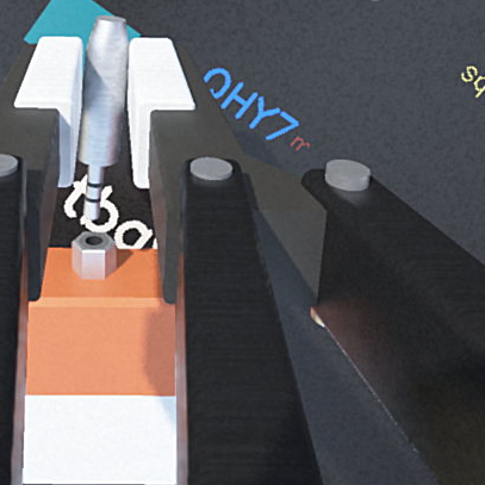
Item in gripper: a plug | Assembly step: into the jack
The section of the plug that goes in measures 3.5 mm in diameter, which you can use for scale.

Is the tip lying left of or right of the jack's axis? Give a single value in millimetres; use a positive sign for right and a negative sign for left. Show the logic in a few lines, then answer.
Tip at (91, 217), jack at (94, 240)
Gap along the axis ≈ 10.8 mm
Pushed straight in, it lands at (91, 261)
Its miss has a component of 2.7 px left
Scale that way ≈ 4.43 px/mm
Offset = 2.7 / 4.43 = 0.6 mm
=> -0.6
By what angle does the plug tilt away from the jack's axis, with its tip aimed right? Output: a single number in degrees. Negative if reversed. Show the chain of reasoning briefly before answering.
Tip at (91, 217)
30 mm back along its center line: (104, 84)
If it were straight, that would be at (90, 83)
The difference has a component of 14.2 px right
At about 4.88 px/mm, that's 14.2 / 4.88 = 2.9 mm
Its tail end leans asin(2.9 / 30) = 6° that way, so its tip points left
=> -6
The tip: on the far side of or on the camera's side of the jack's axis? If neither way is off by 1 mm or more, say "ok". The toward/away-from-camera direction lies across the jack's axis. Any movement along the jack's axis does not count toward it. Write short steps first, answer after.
Tip at (91, 217), jack at (94, 240)
Gap along the axis ≈ 10.8 mm
Pushed straight in, it lands at (91, 261)
Its miss has a component of 21.1 px towards the camera
Scale that way ≈ 2.44 px/mm
Offset = 21.1 / 2.44 = 8.6 mm
=> Camera's side
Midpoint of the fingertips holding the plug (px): (105, 71)
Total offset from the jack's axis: 8.6 mm
